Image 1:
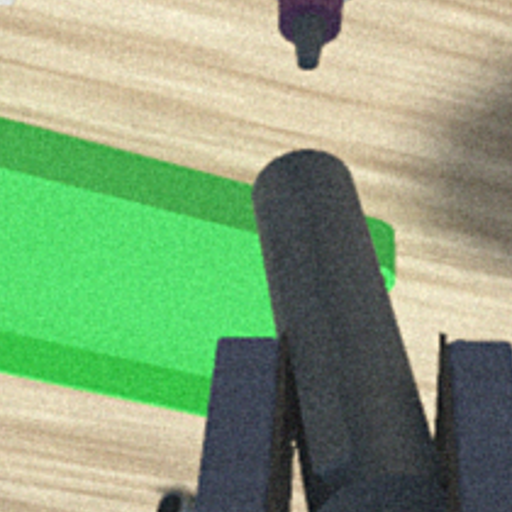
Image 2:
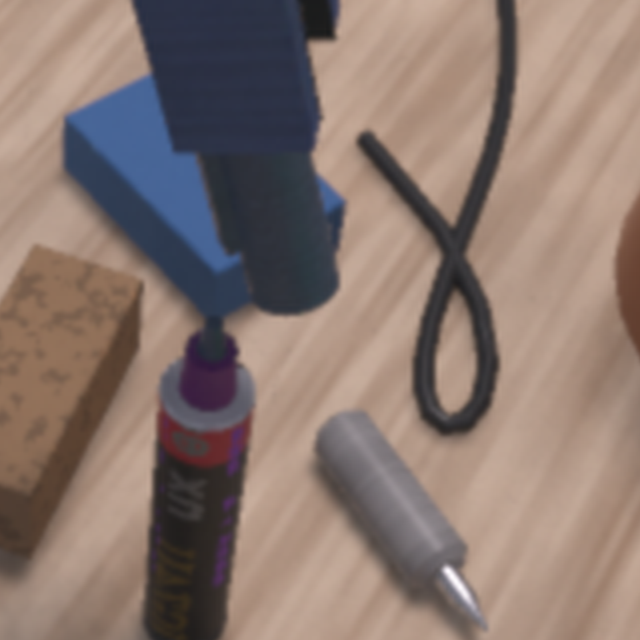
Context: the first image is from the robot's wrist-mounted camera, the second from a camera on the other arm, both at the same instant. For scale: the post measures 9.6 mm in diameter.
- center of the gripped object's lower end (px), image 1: x=302, y=191

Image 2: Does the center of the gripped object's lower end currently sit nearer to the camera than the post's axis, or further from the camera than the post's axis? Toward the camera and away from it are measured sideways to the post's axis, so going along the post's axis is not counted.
nearer

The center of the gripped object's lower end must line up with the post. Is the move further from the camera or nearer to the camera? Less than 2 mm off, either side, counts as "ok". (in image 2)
ok
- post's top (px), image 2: x=214, y=322
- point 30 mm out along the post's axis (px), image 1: x=299, y=257
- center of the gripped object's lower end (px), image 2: x=295, y=288
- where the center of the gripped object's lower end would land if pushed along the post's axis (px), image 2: x=288, y=338

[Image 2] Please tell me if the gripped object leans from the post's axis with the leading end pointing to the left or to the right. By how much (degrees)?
17.4° right

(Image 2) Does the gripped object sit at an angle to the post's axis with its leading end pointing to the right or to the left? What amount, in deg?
17.4° right
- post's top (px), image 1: x=307, y=63
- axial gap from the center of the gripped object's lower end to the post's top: 12.1 mm

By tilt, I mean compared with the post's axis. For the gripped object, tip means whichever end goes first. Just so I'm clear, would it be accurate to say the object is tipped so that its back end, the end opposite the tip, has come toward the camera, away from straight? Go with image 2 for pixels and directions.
No
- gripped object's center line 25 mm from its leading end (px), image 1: x=333, y=316
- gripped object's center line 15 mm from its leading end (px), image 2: x=276, y=208
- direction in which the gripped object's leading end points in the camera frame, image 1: [-0.12, -0.53, 0.84]
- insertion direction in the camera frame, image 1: [0.05, -0.77, 0.63]
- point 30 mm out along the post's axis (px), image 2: x=227, y=193
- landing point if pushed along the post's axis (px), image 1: x=305, y=120
